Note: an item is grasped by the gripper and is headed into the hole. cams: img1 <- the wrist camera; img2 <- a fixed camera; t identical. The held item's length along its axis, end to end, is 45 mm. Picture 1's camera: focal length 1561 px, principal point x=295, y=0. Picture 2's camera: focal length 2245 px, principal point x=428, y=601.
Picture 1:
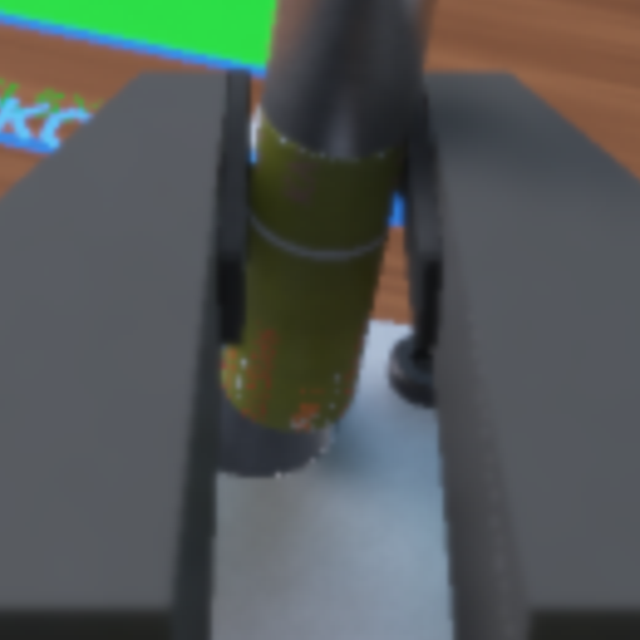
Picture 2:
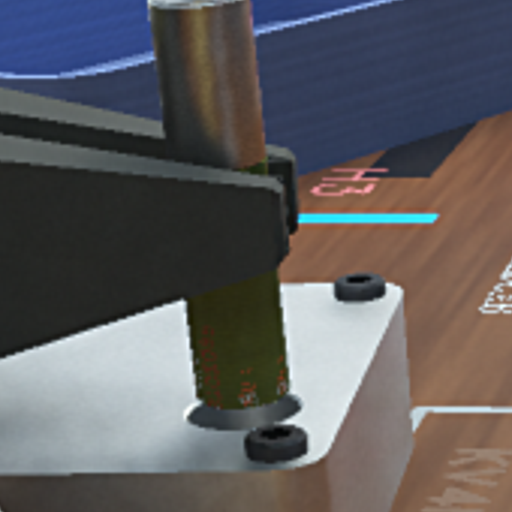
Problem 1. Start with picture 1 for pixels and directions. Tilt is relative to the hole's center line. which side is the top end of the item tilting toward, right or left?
right
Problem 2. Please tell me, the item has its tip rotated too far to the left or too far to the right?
Too far to the left.
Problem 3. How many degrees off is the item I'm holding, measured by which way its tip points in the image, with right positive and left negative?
-2°
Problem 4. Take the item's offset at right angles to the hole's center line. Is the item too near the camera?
No
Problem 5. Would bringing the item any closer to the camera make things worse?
No
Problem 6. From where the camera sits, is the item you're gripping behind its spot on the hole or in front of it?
Behind
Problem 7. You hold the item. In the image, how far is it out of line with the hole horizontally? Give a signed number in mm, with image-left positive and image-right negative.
-2.5 mm
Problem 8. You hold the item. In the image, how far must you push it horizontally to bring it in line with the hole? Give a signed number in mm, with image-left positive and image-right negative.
+2.5 mm
